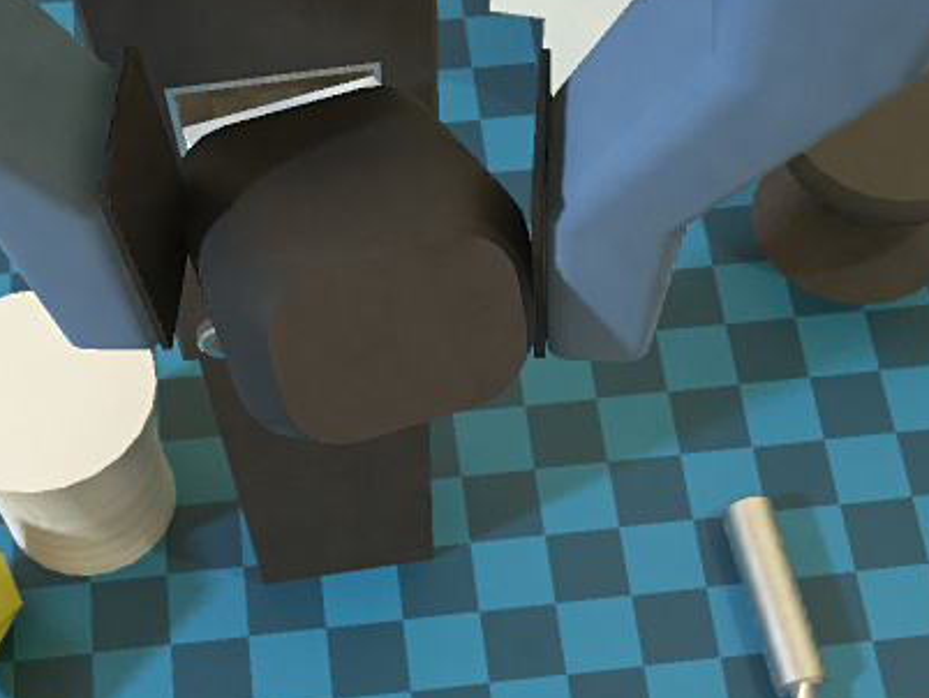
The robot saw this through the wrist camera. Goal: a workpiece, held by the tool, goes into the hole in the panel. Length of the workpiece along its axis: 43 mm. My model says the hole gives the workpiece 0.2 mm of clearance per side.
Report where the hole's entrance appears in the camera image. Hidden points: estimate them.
(281, 130)

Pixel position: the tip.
(294, 167)

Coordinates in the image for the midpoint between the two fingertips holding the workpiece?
(359, 284)

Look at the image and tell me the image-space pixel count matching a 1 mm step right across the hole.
10.3

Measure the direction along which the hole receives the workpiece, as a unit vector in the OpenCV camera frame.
[-0.17, -0.92, 0.36]

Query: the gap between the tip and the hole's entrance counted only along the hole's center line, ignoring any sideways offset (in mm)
5.9 mm

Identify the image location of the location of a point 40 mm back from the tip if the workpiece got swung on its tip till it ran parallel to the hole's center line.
(355, 541)

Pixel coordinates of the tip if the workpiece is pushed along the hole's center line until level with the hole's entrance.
(287, 118)

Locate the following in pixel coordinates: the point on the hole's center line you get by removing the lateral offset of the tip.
(288, 178)

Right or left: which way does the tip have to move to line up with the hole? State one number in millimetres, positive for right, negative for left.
-0.7

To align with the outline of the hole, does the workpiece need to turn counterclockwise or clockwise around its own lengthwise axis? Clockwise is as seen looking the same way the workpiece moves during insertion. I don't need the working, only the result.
Clockwise

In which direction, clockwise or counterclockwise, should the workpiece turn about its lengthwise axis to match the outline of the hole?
Clockwise

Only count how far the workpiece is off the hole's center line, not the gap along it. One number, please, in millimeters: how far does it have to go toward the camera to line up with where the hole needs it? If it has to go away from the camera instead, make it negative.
-1.5 mm

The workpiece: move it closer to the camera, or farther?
Farther

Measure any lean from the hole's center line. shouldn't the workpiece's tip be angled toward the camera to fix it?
yes

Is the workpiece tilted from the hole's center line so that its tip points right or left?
Left

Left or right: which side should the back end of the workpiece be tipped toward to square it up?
Left
